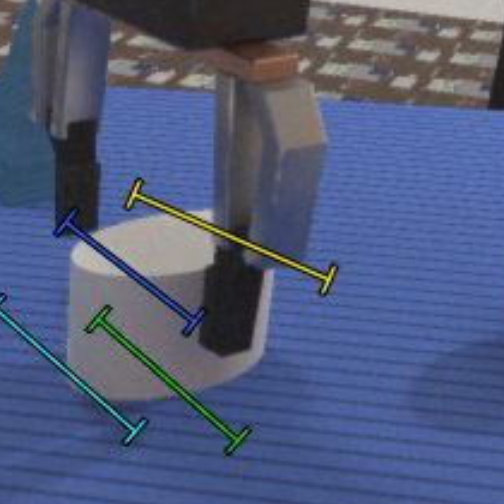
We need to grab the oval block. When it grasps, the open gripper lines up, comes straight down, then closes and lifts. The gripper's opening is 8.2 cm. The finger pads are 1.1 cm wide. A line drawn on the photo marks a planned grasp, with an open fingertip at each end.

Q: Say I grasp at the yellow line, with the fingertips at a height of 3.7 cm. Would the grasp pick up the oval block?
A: Yes.
